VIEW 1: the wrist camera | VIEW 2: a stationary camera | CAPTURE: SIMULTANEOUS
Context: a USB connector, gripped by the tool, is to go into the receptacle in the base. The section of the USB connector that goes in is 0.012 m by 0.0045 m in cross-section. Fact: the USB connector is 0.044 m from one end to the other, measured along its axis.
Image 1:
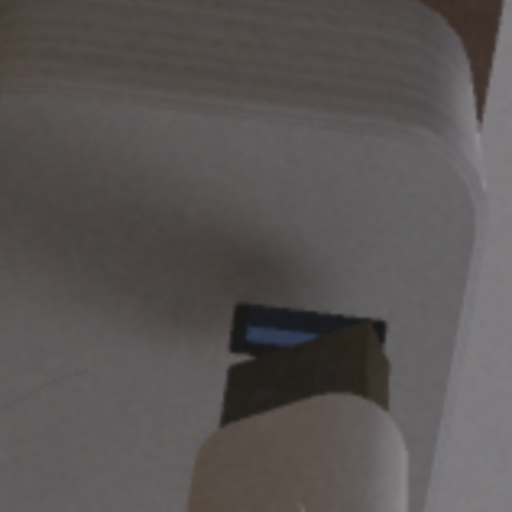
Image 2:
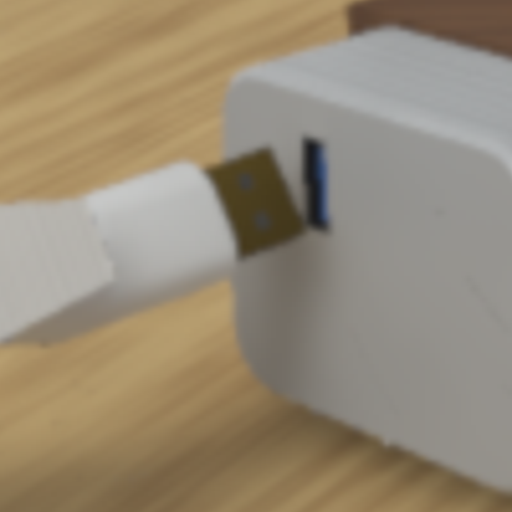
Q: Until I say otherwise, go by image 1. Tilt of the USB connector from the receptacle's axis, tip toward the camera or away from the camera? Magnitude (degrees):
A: 1.2° away
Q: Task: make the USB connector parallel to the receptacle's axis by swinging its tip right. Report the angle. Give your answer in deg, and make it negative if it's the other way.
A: -2.7
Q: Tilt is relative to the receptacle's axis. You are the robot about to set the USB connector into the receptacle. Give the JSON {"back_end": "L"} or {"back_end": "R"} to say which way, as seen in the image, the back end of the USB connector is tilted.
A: {"back_end": "L"}
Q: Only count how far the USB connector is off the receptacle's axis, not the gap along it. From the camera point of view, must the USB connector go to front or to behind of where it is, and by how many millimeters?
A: To behind, 0.8 mm
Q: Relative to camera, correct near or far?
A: Far
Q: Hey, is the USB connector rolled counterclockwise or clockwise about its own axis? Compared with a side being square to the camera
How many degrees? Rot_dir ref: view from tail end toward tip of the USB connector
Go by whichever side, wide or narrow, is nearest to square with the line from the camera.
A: 26.8° counterclockwise
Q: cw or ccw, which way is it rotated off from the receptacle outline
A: ccw
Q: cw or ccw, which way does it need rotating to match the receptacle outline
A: cw
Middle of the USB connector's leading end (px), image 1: [308, 365]
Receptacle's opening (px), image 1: [307, 336]
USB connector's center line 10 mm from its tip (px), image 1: [301, 443]
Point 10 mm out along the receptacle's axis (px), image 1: [307, 414]
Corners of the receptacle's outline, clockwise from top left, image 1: [235, 301], [388, 320], [379, 371], [227, 353]
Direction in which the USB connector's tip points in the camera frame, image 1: [0.06, -0.31, 0.95]
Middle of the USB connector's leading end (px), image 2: [281, 193]
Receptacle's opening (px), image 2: [315, 184]
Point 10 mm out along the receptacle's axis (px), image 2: [252, 204]
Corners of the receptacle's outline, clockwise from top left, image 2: [300, 134], [325, 142], [329, 235], [305, 226]
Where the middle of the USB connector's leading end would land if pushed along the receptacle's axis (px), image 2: [311, 183]
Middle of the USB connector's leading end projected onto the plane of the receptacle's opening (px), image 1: [309, 328]
